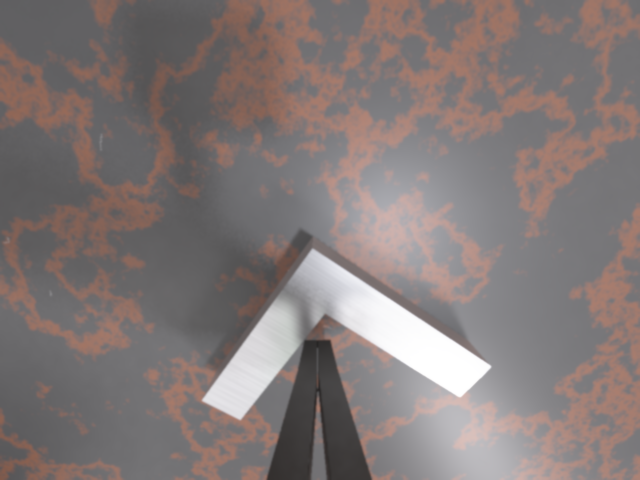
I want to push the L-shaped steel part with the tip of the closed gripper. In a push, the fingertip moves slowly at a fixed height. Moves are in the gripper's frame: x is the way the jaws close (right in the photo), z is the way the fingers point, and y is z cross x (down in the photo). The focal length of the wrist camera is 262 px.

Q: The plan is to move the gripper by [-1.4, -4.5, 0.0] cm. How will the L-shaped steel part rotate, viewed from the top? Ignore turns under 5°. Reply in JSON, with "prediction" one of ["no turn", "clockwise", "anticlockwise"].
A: {"prediction": "clockwise"}
